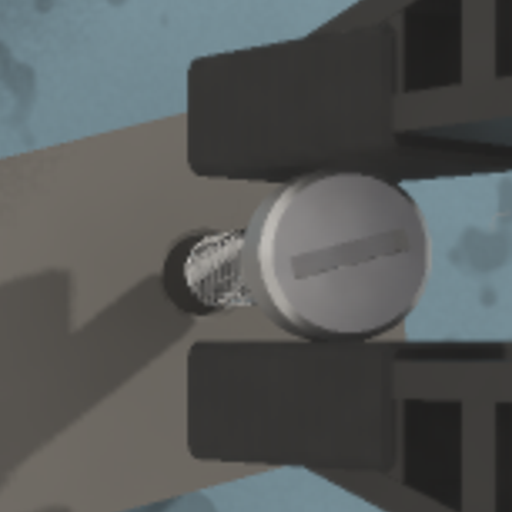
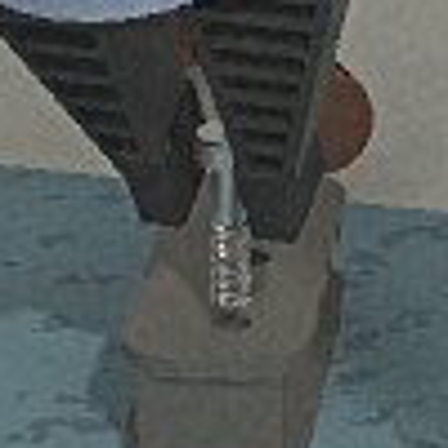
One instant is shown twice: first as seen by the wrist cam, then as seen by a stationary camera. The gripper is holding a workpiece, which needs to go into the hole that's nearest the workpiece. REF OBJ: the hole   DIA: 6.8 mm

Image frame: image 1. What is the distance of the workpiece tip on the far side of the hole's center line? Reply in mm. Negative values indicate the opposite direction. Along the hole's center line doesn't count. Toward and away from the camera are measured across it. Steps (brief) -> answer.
Image 1: leading end at (219,271), hole at (203,275)
Image 2: leading end at (230,301), hole at (230,321)
Let g be the gap along the axis, d the offset away from image 1's camera, and s the offset downward in image 1
s ≈ -0.1 mm
In image 1 it looks 1.3 mm out along the axis: 0.29 g + 0.96 d = 1.3
In image 2 it looks 3.2 mm out along the axis: 0.92 g - 0.39 d + 0.09 s = 3.2
Solving: g = 3.6 mm, d = 0.3 mm
=> 0.3
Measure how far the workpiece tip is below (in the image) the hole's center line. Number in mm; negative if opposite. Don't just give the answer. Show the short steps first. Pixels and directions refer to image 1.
Leading end at (219,271), hole at (203,275)
Gap along the axis ≈ 3.6 mm
Pushed straight in, it lands at (206,273)
Its miss has a component of 1.0 px up in the image
Scale that way ≈ 12.0 px/mm
Offset = 1.0 / 12.0 = 0.1 mm
=> -0.1
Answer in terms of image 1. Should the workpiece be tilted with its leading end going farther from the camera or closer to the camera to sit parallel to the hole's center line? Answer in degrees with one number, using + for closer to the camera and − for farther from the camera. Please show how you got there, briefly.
Leading end at (219,271)
20 mm back along its center line: (305,259)
If it were straight, that would be at (308,258)
The difference has a component of 2.9 px closer to the camera
At about 14.13 px/mm, that's 2.9 / 14.13 = 0.2 mm
Its tail end leans asin(0.2 / 20) = 1° that way, so its leading end points farther from the camera
=> 1
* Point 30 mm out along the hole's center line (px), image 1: (339,255)
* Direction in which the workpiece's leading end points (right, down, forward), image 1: [-0.08, 0.00, 1.00]
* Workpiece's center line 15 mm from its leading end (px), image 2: (229,212)
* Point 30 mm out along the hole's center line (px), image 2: (228,143)
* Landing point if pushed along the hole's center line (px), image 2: (230,321)
